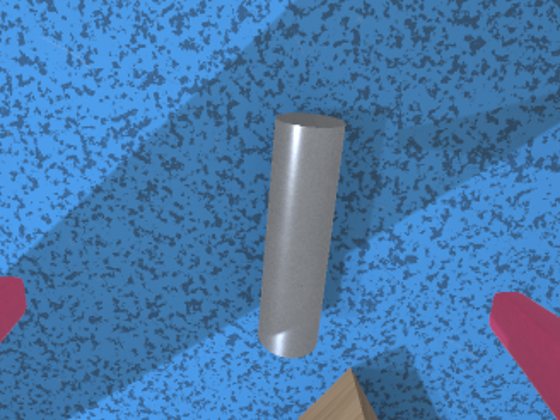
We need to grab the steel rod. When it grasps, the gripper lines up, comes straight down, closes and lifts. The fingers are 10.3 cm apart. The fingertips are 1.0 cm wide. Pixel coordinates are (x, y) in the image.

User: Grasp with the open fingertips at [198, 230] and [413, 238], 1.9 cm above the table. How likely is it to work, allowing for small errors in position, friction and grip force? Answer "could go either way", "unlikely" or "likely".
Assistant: could go either way
